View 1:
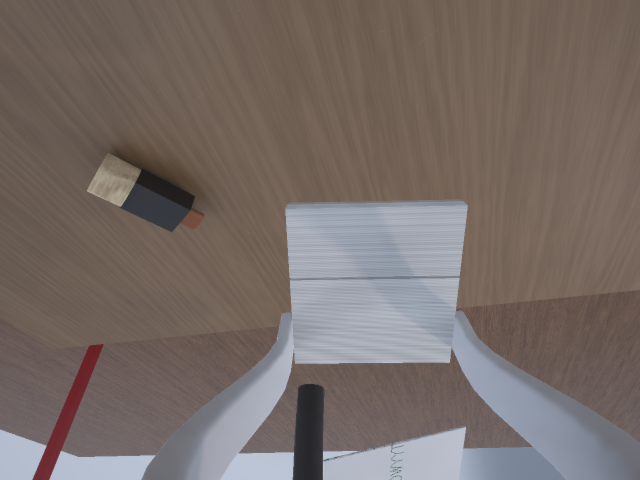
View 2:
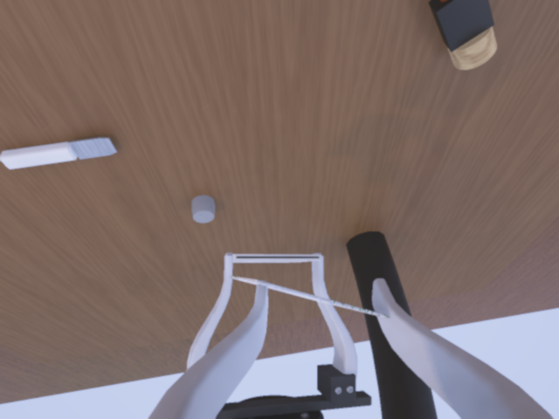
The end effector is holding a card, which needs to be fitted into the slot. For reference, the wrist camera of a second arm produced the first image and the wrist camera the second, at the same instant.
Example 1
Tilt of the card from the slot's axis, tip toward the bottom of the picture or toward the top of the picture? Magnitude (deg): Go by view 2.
0.0°

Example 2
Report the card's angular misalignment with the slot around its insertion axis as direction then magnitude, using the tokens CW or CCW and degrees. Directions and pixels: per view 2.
CW 15.4

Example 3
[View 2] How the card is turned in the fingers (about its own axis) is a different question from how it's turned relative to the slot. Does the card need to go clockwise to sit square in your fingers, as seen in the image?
No

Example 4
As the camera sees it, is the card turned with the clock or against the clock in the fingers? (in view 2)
with

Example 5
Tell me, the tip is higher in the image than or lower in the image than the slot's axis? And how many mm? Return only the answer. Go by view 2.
19 mm lower
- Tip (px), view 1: x=397, y=442
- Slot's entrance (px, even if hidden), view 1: x=371, y=360
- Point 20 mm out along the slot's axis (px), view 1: x=370, y=401
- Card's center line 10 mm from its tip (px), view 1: x=395, y=462
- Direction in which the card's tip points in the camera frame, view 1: [-0.03, -0.92, -0.39]
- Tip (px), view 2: x=274, y=288
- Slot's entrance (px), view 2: x=278, y=257
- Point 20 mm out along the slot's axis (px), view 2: x=286, y=256
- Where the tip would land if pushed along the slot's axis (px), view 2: x=266, y=287
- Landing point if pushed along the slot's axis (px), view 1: x=400, y=396
